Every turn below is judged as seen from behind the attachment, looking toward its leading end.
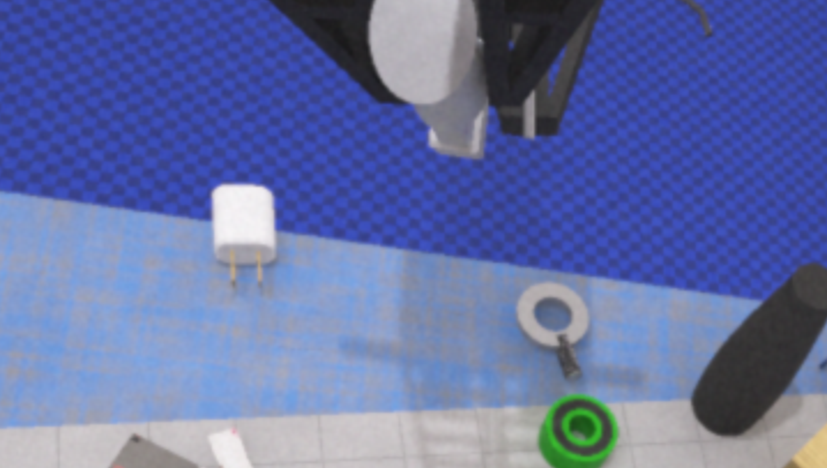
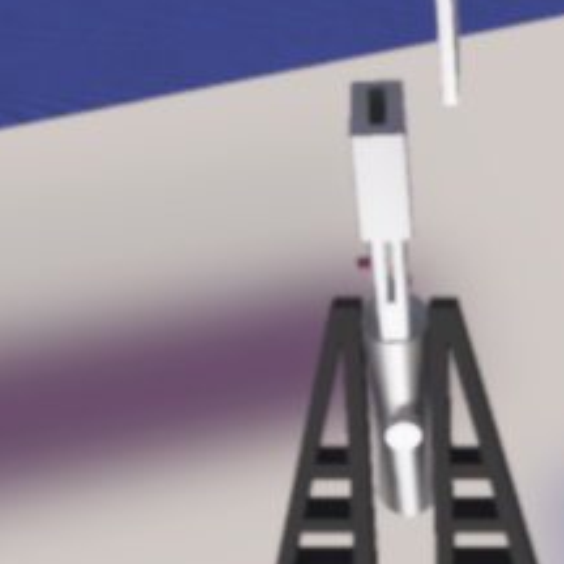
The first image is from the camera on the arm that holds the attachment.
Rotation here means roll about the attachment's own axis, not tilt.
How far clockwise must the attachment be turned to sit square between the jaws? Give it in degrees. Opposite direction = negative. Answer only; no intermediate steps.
-6
